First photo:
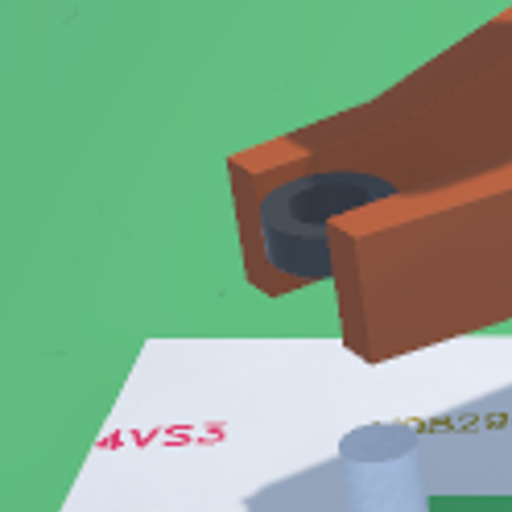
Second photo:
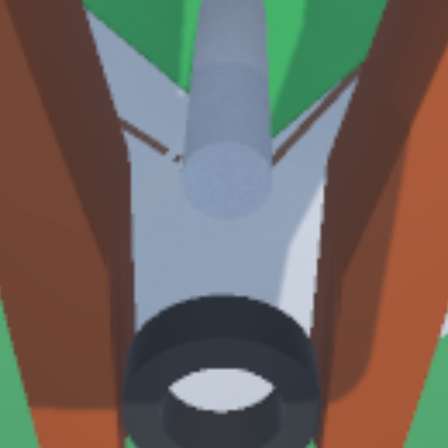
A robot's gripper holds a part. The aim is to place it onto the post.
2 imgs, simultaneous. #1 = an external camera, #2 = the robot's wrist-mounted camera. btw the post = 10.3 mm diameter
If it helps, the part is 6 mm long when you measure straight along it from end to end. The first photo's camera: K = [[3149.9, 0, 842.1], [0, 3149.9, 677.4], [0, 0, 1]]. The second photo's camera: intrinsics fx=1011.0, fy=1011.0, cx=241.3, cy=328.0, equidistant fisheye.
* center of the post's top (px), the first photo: (378, 442)
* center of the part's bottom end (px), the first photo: (335, 246)
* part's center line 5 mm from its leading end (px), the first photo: (330, 210)
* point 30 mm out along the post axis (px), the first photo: (347, 234)
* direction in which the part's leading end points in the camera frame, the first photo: [0.03, 0.81, 0.59]
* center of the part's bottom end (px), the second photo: (221, 368)
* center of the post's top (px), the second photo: (226, 181)
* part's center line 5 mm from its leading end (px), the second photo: (221, 407)
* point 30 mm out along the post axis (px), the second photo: (221, 360)
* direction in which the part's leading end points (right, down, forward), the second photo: [-0.02, -0.64, 0.77]
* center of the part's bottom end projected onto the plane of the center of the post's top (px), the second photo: (226, 195)
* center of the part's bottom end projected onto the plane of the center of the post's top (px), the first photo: (366, 447)
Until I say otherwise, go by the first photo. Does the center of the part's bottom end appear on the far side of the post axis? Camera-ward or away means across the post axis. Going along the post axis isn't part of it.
no
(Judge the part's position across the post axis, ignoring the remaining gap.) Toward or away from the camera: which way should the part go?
Away from the camera
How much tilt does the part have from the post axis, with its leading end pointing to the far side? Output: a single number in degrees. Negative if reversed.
1
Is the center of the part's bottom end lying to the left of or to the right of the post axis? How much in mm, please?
left, 1.6 mm
